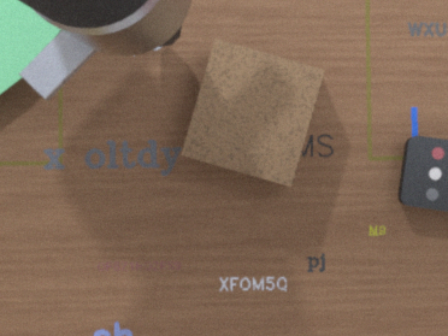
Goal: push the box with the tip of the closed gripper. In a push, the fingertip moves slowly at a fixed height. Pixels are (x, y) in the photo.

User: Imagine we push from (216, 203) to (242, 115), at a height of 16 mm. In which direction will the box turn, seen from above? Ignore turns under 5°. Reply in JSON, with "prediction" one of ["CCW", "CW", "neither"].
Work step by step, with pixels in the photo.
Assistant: In the photo, it goes mostly up.
The center of mass is at (255, 115).
The push's line passes left of the center of mass.
Pushing up, left of the center of mass, turns it clockwise.
Answer: {"prediction": "CW"}
